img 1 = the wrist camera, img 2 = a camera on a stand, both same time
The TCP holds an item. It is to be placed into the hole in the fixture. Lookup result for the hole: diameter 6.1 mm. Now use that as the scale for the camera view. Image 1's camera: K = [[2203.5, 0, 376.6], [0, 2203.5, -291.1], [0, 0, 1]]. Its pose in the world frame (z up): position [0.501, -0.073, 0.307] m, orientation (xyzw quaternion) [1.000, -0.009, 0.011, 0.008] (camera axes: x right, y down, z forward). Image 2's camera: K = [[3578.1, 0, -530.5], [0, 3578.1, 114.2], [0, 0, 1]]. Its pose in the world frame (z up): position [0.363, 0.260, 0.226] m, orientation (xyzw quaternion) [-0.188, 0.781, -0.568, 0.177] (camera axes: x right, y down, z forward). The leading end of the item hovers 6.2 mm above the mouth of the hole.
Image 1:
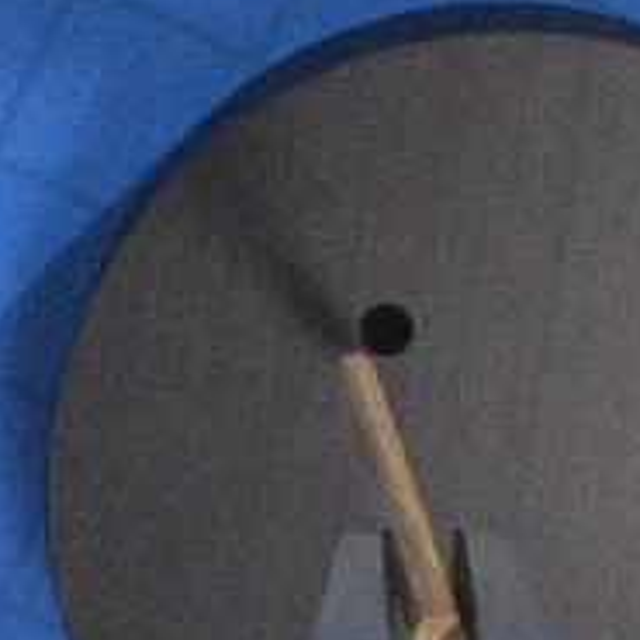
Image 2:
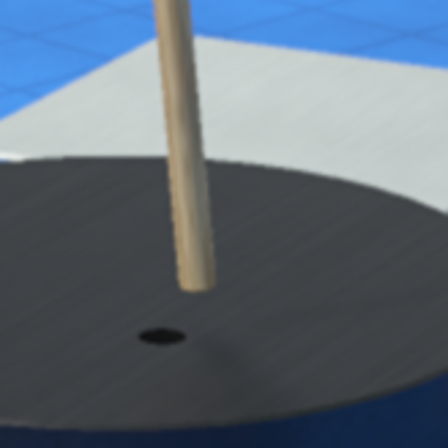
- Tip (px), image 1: (353, 372)
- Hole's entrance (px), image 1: (386, 330)
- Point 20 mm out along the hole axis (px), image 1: (391, 388)
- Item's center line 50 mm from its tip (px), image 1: (412, 558)
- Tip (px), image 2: (198, 287)
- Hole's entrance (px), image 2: (162, 336)
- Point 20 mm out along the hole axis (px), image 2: (161, 186)
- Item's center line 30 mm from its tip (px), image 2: (177, 57)
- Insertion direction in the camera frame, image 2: [0.06, 0.95, 0.29]
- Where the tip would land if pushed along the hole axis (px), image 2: (198, 333)
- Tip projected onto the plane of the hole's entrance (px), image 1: (352, 355)
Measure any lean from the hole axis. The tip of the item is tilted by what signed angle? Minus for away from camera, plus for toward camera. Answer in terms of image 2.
+2°
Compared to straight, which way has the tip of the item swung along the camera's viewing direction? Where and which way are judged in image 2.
Toward the camera
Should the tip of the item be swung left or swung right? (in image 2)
It should be swung left.
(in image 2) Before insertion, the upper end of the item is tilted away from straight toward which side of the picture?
Left
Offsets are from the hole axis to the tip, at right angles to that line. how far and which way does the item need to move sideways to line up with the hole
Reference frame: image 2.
4.5 mm left
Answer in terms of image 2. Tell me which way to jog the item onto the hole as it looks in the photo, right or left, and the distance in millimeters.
Left, 4.5 millimeters
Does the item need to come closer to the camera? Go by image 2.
Yes.
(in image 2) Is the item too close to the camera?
No.
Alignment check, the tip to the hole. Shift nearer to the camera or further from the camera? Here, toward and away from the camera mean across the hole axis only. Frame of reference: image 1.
Nearer
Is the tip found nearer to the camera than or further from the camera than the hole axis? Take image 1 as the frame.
Further
